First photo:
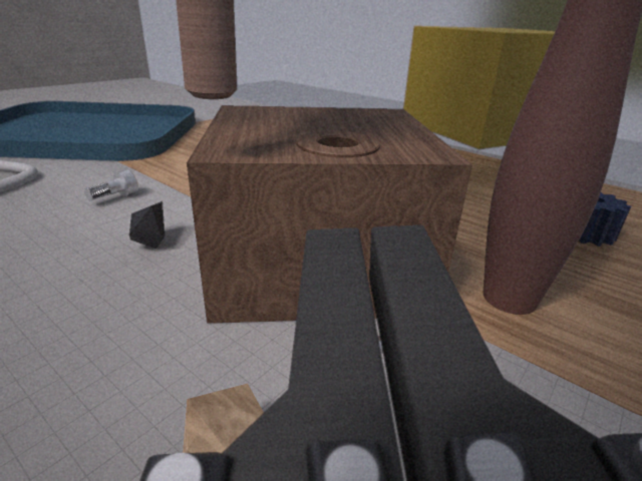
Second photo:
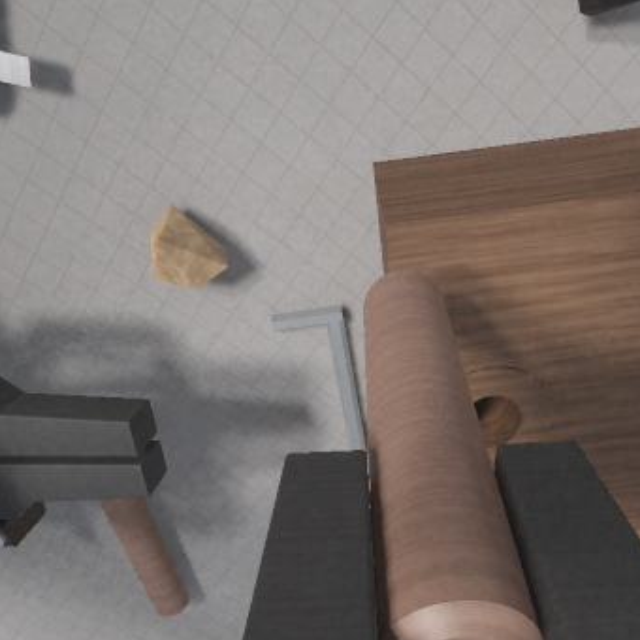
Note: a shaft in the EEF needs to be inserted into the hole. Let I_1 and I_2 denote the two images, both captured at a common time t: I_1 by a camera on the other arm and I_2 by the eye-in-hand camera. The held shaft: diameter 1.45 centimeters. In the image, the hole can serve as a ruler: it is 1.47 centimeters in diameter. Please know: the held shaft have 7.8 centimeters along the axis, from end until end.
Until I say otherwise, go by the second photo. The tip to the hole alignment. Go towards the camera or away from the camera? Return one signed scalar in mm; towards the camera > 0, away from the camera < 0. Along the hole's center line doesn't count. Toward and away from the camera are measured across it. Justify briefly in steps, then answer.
The second photo: tip at (402, 304), hole at (491, 424)
The first photo: tip at (211, 95), hole at (338, 141)
Let g be the gap along the axis, d the offset away from the second photo's camera, and s the offset to the right in the second photo
s ≈ -10.3 mm
In the second photo it looks -25.8 mm out along the axis: 0.56 g + 0.83 d + 0.05 s = -25.8
In the first photo it looks 10.8 mm out along the axis: 0.96 g + 0.09 d + 0.25 s = 10.8
Solving: g = 17.9 mm, d = -42.6 mm
=> -42.6
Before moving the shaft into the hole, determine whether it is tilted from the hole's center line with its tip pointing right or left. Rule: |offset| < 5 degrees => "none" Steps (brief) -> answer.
Tip at (402, 304)
50 mm back along its center line: (429, 473)
If it were straight, that would be at (435, 464)
The difference has a component of 8.0 px left
At about 8.46 px/mm, that's 8.0 / 8.46 = 0.9 mm
Its tail end leans asin(0.9 / 50) = 1° that way, so its tip points right
=> none
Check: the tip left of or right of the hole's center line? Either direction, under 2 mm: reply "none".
Left
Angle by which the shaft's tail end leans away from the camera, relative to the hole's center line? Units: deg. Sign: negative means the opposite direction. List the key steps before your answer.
Tip at (402, 304)
50 mm back along its center line: (429, 473)
If it were straight, that would be at (435, 464)
The difference has a component of 6.4 px away from the camera
At about 6.8 px/mm, that's 6.4 / 6.8 = 0.9 mm
Its tail end leans asin(0.9 / 50) = 1° that way, so its tip points towards the camera
=> 1
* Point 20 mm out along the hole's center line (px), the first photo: (341, 81)
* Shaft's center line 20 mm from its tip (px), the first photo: (206, 15)
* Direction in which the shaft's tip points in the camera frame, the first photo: [-0.06, 0.87, 0.50]
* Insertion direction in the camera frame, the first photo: [-0.04, 0.87, 0.49]
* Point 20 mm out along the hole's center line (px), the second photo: (509, 473)
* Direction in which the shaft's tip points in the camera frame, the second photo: [-0.02, -0.60, 0.80]
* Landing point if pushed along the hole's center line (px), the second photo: (395, 271)
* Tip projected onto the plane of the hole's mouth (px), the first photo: (217, 157)
